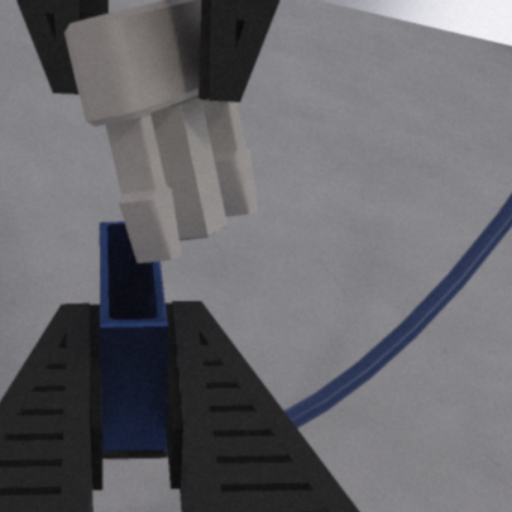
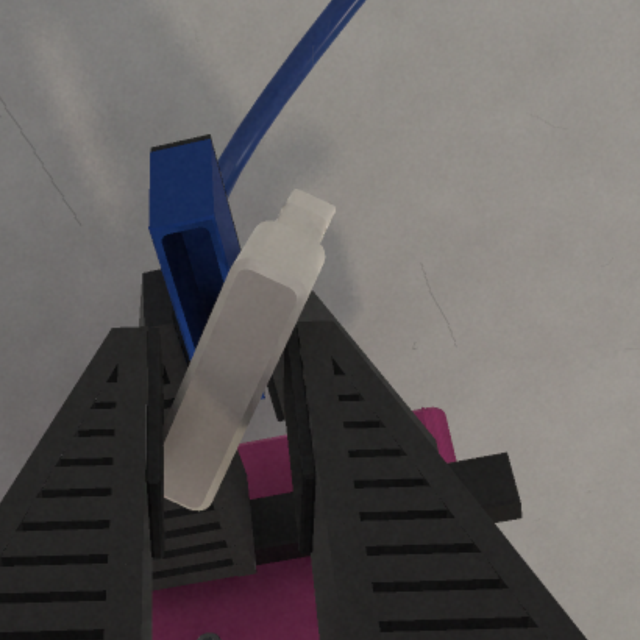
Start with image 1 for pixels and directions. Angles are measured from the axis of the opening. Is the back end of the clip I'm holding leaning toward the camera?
No.

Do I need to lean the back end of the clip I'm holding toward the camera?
Yes.

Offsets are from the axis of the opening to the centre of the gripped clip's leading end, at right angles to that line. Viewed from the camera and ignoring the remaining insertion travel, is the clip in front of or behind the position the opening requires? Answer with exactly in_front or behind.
behind

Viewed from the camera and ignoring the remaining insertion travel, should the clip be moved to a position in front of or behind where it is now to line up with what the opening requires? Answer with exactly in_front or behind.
in_front

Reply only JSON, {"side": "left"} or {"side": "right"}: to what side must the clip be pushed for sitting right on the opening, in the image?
{"side": "left"}

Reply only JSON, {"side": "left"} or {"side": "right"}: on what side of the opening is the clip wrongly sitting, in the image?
{"side": "right"}

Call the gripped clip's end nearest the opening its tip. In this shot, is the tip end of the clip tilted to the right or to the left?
It's tilted to the right.

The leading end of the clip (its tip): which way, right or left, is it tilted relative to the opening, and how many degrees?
Right, 13.0°
